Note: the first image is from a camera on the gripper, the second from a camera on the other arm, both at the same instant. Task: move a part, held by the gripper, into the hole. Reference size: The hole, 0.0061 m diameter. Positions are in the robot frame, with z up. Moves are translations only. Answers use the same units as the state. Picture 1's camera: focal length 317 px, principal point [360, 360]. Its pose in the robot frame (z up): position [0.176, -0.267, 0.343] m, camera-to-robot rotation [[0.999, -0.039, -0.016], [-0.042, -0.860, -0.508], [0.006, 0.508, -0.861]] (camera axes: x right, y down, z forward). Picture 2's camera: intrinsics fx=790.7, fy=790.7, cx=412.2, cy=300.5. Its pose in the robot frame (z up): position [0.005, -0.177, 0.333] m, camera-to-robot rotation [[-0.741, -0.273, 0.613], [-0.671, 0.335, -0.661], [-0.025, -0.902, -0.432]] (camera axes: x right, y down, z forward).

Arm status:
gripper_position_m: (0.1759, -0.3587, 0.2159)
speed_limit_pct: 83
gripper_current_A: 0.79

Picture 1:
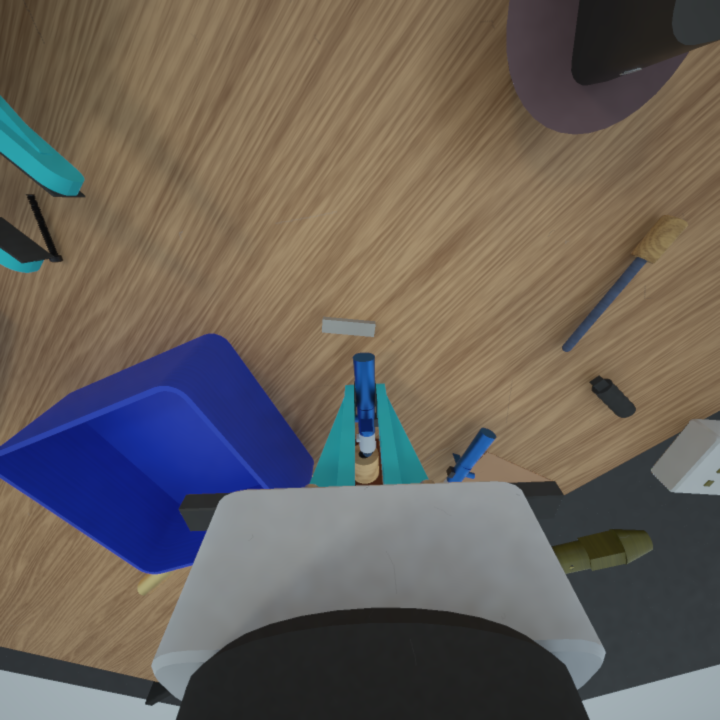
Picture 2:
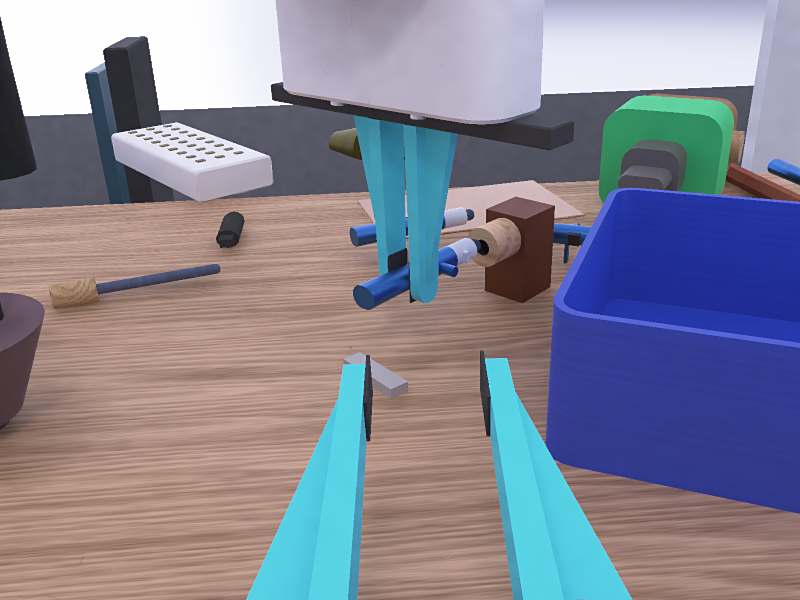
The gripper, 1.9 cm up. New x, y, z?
(0.1759, -0.3587, 0.2349)
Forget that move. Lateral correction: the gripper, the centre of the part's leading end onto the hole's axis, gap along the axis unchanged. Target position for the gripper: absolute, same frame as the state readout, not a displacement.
(0.1740, -0.3587, 0.2149)
